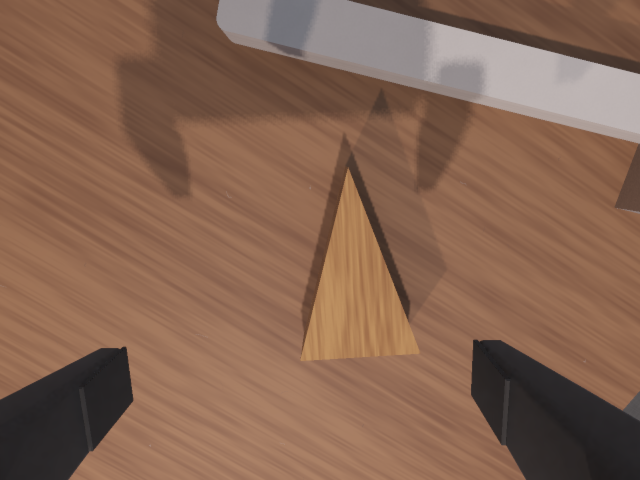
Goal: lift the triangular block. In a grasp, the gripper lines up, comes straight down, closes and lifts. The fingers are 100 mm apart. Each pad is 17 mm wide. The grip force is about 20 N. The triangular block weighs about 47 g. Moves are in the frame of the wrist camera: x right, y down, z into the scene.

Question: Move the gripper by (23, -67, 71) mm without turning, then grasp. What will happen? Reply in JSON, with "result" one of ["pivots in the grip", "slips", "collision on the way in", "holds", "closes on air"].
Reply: {"result": "holds"}

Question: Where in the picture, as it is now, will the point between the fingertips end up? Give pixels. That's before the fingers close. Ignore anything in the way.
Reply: (356, 178)

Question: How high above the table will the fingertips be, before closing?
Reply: 18 mm

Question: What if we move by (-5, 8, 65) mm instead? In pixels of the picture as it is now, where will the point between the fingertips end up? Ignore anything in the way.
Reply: (295, 341)

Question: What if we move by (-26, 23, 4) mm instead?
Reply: (214, 441)
